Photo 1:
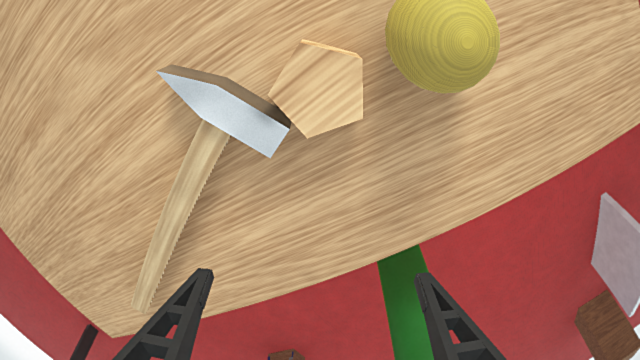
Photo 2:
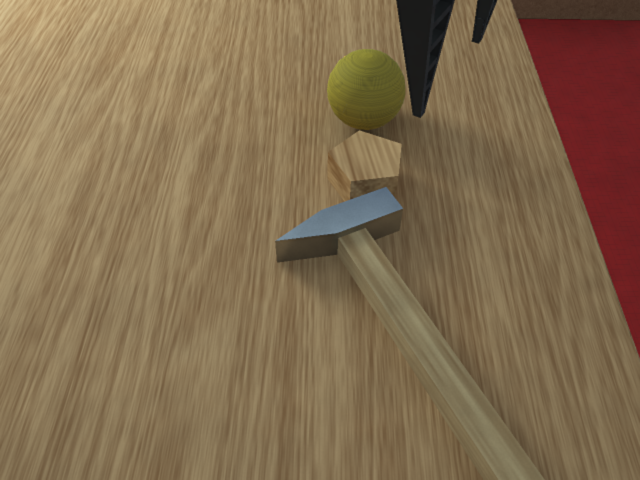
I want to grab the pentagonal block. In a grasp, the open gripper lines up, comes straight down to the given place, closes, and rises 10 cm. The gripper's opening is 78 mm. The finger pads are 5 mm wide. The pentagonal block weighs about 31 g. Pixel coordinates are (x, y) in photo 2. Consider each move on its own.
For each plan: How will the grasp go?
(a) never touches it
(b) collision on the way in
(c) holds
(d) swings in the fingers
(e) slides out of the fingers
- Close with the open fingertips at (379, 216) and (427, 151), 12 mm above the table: b
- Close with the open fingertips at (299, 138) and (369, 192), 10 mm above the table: b
